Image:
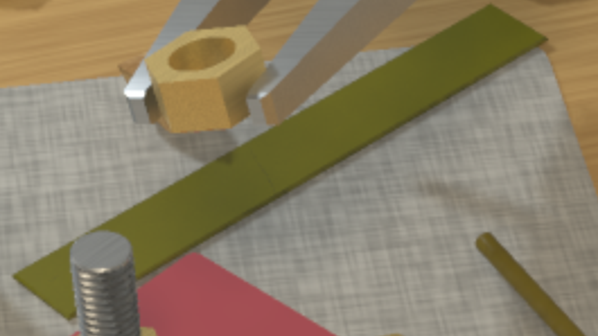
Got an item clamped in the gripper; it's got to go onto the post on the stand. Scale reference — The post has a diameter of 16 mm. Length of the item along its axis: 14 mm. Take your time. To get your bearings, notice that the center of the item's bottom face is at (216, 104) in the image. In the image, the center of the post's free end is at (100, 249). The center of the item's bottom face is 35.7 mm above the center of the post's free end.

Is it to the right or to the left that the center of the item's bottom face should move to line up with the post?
left
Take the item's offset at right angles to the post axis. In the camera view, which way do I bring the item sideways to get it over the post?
To the left
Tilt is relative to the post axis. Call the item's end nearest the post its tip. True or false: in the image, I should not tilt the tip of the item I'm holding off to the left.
False
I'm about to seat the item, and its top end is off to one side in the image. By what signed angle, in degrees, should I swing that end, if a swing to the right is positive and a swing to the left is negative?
11°
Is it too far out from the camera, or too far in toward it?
Too far out from the camera, 7.6 mm.
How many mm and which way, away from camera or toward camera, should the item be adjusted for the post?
7.6 mm toward the camera.
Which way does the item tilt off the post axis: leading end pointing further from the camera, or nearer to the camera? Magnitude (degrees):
11° nearer
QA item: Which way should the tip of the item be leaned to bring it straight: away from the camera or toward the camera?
The tip should be leaned 11° away from the camera.
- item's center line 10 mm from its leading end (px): (205, 67)
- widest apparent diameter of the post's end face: 59 px
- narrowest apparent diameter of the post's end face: 37 px
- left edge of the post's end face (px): (71, 252)
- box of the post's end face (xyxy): [71, 231, 130, 268]
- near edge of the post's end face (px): (102, 268)
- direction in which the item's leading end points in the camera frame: [0.20, 0.76, 0.62]
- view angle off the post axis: 50°
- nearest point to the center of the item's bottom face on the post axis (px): (87, 133)
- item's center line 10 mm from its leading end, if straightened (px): (214, 70)
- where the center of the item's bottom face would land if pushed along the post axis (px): (224, 221)
